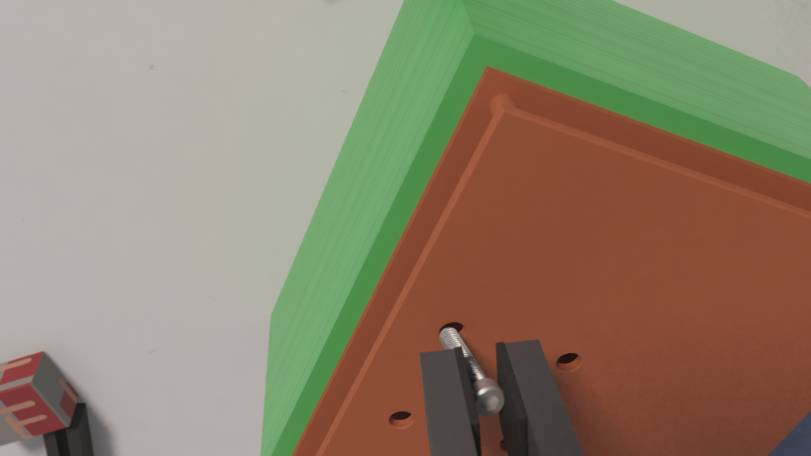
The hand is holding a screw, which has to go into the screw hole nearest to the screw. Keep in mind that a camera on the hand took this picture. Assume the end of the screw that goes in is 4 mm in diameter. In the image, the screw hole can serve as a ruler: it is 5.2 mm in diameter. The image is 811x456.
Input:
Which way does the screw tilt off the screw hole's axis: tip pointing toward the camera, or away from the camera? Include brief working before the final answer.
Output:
Tip at [448, 335]
20 mm back along its center line: [481, 389]
If it were straight, that would be at [461, 410]
The difference has a component of 14.4 px toward the camera
At about 3.77 px/mm, that's 14.4 / 3.77 = 3.8 mm
Its back end leans asin(3.8 / 20) = 11° that way, so its tip points away from the camera
Answer: Away
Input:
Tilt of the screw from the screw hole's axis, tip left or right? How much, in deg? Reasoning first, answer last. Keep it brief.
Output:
Tip at [448, 335]
20 mm back along its center line: [481, 389]
If it were straight, that would be at [461, 410]
The difference has a component of 22.8 px right
At about 5.51 px/mm, that's 22.8 / 5.51 = 4.1 mm
Its back end leans asin(4.1 / 20) = 12° that way, so its tip points left
Answer: 12 deg left
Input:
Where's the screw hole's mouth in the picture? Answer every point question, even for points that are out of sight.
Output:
[452, 332]
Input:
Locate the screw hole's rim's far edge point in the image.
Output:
[454, 342]
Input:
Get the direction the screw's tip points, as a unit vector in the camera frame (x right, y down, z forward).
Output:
[-0.25, -0.37, 0.89]
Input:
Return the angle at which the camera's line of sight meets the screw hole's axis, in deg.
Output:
43
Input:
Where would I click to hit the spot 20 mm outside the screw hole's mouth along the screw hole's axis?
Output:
[466, 407]
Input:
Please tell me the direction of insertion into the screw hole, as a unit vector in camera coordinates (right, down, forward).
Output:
[-0.08, -0.58, 0.81]
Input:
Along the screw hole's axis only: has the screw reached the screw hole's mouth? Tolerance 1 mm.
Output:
Yes
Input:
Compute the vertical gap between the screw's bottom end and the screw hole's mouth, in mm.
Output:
0.7
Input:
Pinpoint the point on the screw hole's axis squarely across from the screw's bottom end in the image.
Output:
[453, 335]
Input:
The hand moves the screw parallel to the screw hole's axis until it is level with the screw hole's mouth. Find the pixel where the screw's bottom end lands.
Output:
[447, 333]
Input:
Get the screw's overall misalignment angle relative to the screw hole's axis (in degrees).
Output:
16
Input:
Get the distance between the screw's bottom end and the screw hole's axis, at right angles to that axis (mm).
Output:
1.0
